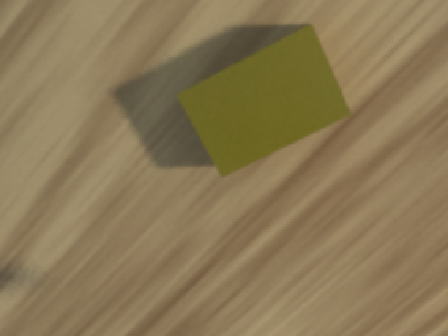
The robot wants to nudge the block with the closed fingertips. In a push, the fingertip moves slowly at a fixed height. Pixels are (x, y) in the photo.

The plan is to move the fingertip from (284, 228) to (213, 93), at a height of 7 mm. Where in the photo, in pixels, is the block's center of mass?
(266, 101)

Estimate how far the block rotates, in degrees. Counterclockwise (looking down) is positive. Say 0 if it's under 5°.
-51
